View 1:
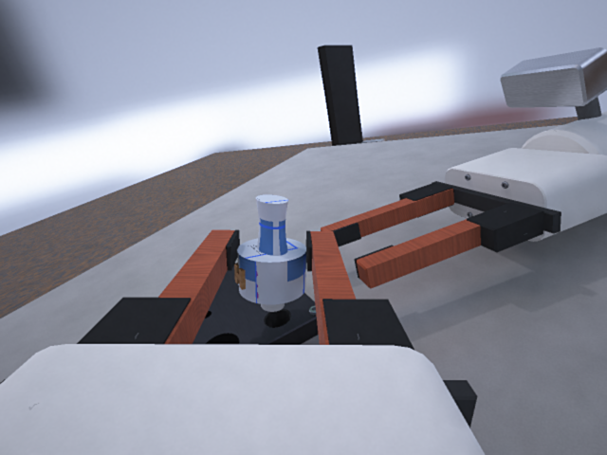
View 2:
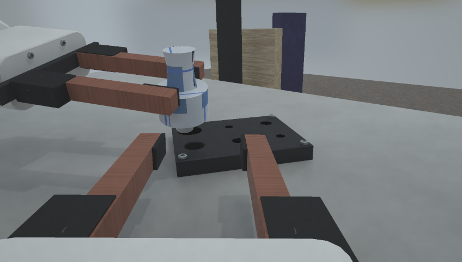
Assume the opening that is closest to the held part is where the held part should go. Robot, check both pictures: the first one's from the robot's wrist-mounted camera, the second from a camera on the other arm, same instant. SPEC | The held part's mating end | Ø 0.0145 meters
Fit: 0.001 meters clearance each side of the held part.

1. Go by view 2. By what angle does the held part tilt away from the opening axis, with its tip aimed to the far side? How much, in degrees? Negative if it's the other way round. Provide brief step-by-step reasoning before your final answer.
If it were straight, the held part would be seen about 71° from end-on
It's seen about 58° from end-on
Its rear end leans 71 - 58 = 13° to the near side, so its tip points to the far side
Answer: 13

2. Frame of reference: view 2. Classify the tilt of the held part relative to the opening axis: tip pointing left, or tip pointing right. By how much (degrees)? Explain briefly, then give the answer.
Tip at [184, 128]
50 mm back along its center line: [180, 70]
If it were straight, that would be at [179, 66]
The difference has a component of 0.9 px right
At about 1.35 px/mm, that's 0.9 / 1.35 = 0.7 mm
Its rear end leans asin(0.7 / 50) = 1° that way, so its tip points left
Answer: 1 degree left

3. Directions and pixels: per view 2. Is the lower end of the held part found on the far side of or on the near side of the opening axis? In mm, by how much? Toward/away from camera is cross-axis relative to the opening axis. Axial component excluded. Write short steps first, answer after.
View 2: tip at [184, 128], opening at [194, 145]
View 1: tip at [272, 305], opening at [277, 317]
Let g be the gap along the axis, d the offset away from view 2's camera, and s the offset to the right in view 2
s ≈ -6.5 mm
In view 2 it looks 14.7 mm out along the axis: 0.93 g + 0.38 d + 0.01 s = 14.7
In view 1 it looks -0.8 mm across the axis (right is positive): -0.98 d - 0.19 s = -0.8
Solving: g = 15.0 mm, d = 2.1 mm
Answer: 2.1 mm to the far side

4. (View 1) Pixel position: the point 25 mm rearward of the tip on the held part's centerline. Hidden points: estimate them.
[272, 267]

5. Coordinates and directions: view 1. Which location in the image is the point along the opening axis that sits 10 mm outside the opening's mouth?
[274, 305]

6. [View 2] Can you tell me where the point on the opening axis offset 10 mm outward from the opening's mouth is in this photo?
[193, 134]

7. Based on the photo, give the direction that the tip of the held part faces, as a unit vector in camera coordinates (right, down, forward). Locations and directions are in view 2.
[-0.02, 0.84, 0.54]

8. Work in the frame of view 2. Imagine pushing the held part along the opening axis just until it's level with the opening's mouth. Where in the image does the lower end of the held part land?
[186, 145]

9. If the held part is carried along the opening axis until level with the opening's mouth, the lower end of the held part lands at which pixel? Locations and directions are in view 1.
[278, 324]

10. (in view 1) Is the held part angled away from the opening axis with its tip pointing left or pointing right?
left
